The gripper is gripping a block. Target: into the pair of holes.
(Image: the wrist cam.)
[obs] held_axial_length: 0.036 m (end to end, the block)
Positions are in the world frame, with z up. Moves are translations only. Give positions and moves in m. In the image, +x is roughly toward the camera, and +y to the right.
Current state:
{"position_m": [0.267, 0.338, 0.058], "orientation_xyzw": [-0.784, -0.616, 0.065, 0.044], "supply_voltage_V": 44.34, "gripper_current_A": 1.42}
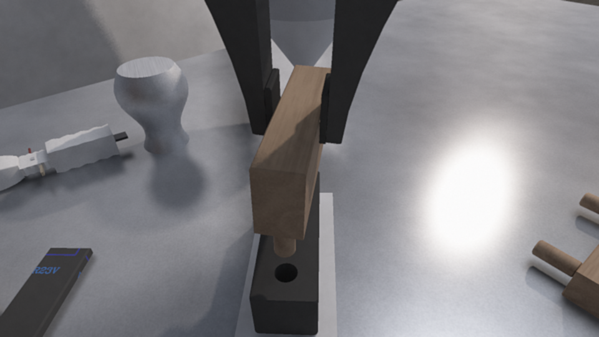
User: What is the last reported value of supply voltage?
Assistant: 44.34 V

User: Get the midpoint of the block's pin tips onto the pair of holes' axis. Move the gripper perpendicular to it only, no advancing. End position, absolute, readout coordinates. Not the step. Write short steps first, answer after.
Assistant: Now at [0.267, 0.338, 0.058]
Move by [0.001, -0.003, 0.000]
x: 0.267 + 0.001 = 0.268
y: 0.338 - 0.003 = 0.335
z: 0.058 + 0.000 = 0.058
Final answer: [0.268, 0.335, 0.058]
